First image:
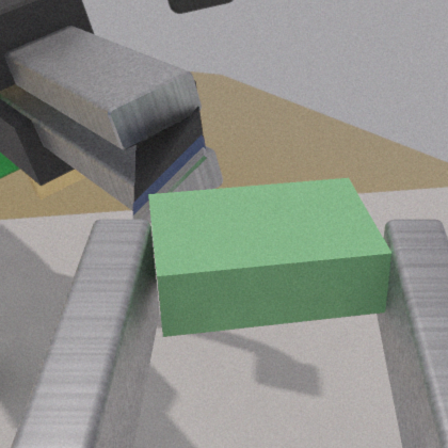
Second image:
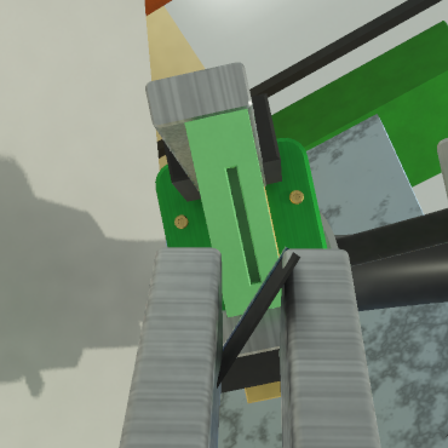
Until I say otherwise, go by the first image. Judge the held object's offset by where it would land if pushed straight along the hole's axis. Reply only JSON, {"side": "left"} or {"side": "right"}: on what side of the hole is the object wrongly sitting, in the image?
{"side": "left"}

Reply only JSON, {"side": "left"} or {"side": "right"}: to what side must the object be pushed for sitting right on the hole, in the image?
{"side": "right"}

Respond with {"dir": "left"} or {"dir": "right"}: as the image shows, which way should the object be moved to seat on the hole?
{"dir": "right"}

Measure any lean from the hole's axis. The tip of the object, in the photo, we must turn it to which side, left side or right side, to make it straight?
right

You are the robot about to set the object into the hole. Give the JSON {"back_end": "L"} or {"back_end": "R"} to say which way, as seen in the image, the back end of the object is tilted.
{"back_end": "R"}
